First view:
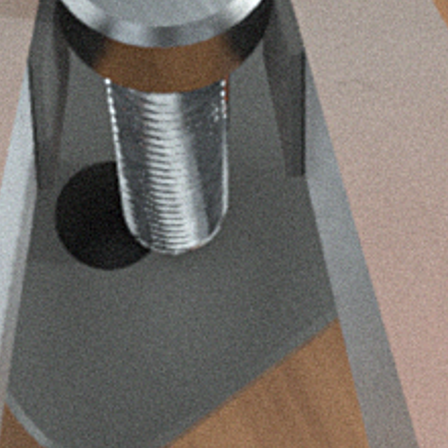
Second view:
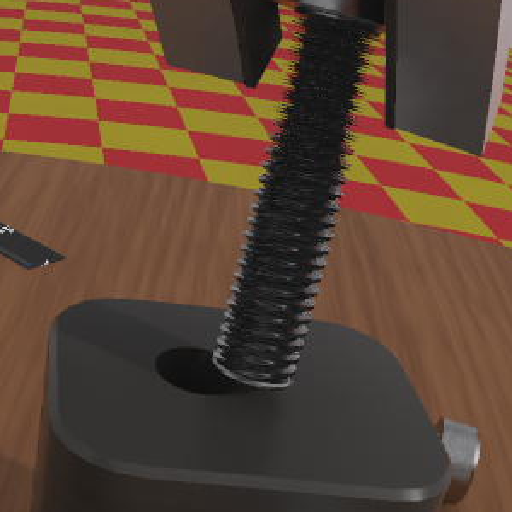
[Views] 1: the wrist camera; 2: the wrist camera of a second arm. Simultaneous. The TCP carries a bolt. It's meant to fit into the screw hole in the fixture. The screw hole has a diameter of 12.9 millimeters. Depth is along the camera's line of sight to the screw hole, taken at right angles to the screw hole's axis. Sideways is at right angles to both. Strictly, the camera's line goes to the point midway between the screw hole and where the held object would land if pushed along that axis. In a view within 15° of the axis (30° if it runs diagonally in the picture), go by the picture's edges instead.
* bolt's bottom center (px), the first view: (175, 207)
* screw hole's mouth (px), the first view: (110, 215)
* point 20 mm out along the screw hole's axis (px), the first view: (101, 184)
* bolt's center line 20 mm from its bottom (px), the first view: (171, 136)
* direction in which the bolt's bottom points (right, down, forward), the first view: [-0.06, 0.47, 0.88]
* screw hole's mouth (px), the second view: (199, 370)
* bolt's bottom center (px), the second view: (251, 373)
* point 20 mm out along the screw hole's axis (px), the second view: (223, 241)
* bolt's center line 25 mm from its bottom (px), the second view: (297, 198)
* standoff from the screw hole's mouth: 3 mm
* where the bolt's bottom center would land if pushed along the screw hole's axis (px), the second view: (247, 389)
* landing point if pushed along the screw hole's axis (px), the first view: (175, 211)
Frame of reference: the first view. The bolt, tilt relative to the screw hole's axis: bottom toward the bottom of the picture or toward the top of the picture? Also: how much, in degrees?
12° down
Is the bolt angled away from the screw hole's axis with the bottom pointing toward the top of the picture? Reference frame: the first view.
no
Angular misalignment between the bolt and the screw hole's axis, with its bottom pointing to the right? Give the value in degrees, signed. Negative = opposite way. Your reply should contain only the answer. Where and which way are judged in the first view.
1
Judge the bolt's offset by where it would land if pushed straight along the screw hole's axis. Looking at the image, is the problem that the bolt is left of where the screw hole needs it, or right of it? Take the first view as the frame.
It's right of it.
